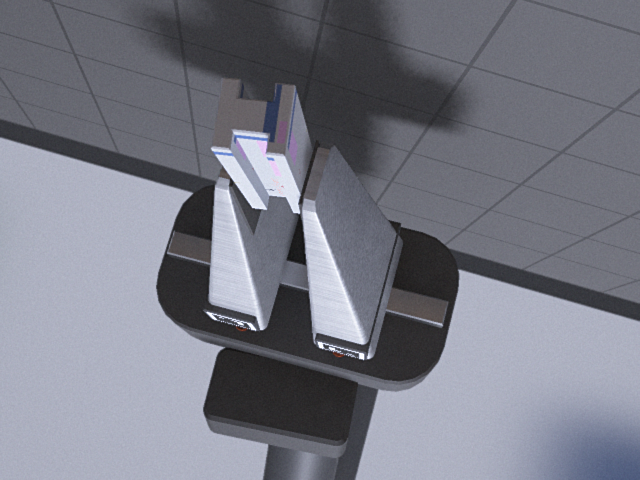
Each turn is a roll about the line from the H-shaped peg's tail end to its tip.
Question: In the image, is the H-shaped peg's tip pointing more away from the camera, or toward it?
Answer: toward

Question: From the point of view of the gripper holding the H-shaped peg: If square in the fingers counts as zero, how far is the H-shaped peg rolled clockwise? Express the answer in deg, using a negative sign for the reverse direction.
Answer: 8

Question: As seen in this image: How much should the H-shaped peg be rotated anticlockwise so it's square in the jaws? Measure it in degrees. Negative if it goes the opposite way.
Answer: -8

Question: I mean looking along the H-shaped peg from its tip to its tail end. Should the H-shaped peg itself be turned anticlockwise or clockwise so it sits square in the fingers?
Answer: clockwise
